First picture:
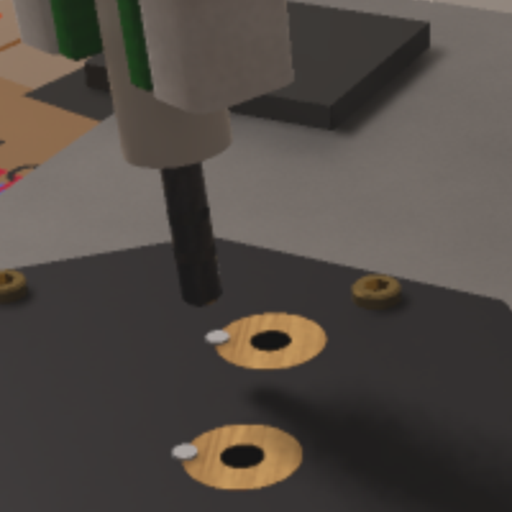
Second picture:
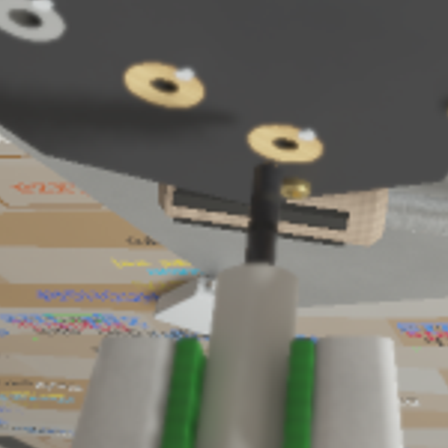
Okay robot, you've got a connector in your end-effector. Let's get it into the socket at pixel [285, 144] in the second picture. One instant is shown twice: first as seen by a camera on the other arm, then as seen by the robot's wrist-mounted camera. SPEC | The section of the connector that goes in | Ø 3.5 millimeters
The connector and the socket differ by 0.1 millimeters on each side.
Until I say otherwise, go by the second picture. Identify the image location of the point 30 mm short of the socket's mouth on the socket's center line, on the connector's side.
(237, 390)

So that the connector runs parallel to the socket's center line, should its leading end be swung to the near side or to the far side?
Near side

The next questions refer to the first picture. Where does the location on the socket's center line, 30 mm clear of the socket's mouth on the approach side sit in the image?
(252, 19)

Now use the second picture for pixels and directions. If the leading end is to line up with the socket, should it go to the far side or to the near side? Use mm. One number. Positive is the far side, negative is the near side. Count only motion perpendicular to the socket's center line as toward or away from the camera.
7

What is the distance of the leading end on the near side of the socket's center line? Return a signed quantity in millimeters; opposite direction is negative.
7

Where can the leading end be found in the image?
(268, 166)

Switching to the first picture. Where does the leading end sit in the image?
(203, 300)

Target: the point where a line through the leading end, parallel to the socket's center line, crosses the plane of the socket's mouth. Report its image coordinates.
(207, 367)

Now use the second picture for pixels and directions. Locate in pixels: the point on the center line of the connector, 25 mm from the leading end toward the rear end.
(248, 386)

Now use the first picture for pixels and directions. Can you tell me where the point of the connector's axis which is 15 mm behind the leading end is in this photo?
(175, 135)

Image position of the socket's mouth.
(270, 341)

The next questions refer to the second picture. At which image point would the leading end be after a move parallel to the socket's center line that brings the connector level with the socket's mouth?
(278, 118)

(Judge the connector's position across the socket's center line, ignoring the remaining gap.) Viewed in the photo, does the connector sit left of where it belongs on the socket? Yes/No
Yes

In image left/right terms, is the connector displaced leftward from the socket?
Yes

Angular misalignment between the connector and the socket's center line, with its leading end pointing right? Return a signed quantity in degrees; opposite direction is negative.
-6

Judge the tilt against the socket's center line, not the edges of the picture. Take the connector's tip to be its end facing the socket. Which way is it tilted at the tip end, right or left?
left

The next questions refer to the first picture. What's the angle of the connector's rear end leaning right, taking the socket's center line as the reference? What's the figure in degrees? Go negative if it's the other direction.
-5

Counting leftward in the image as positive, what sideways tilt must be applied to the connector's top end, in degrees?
-5°
